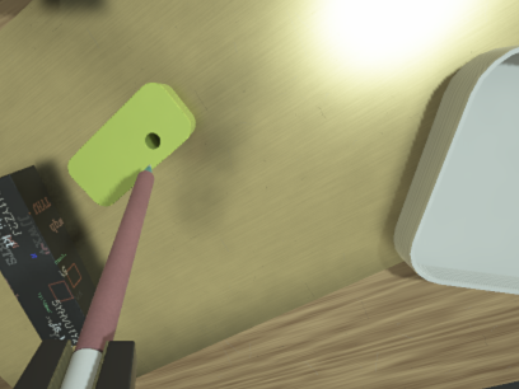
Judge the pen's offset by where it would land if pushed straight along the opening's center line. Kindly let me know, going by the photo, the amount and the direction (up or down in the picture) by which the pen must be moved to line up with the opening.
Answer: Up, 10.8 mm

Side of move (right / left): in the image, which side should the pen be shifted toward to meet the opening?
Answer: Left

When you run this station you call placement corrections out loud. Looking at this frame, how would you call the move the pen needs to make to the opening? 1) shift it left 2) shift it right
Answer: 1

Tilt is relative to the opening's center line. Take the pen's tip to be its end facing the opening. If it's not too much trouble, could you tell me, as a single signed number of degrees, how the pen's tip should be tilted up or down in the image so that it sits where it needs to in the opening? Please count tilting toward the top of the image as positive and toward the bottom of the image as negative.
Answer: -11°

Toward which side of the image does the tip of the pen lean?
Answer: Left

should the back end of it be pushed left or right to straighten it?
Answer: left

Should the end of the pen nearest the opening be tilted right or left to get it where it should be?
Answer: right
